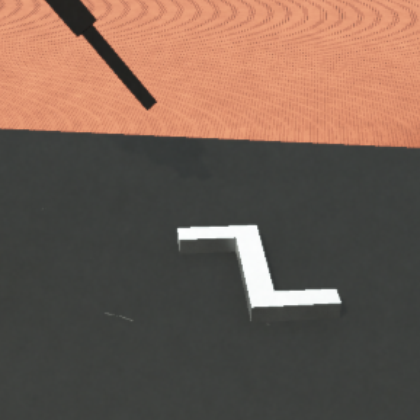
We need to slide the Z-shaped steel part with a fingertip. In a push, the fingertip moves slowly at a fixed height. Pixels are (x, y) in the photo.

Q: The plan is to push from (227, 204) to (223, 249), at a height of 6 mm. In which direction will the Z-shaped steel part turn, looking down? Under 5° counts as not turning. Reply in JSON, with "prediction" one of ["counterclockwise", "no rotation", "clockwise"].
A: {"prediction": "counterclockwise"}
